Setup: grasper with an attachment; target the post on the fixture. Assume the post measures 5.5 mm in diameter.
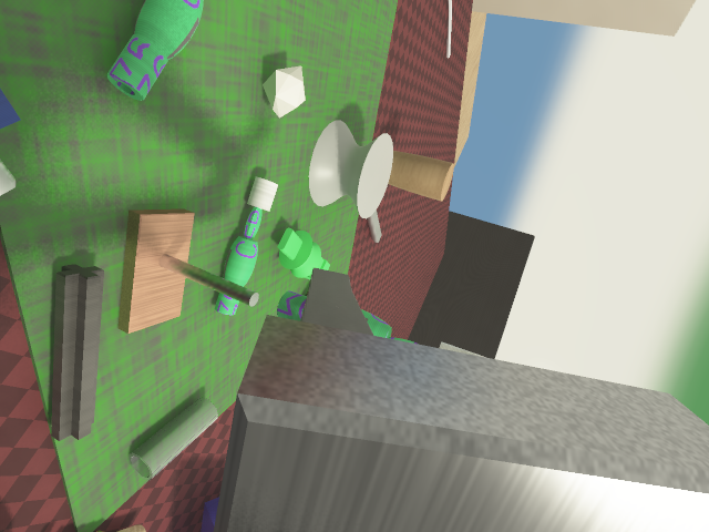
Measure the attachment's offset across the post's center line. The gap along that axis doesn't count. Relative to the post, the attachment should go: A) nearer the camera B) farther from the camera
A

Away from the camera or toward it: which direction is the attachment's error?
Away from the camera.

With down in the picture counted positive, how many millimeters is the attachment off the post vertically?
-2.7 mm

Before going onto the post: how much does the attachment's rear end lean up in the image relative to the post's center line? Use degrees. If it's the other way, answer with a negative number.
3
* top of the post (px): (254, 299)
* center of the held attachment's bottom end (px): (284, 304)
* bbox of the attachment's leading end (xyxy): [276, 290, 292, 318]
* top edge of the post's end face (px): (257, 292)
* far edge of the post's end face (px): (257, 300)
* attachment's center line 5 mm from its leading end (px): (296, 308)
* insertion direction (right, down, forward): [-0.89, -0.33, 0.30]
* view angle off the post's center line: 60°
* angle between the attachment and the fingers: 66°
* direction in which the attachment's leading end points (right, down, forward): [-0.92, -0.29, 0.28]
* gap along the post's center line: 10.6 mm
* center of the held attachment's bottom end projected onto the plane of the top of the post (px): (261, 294)
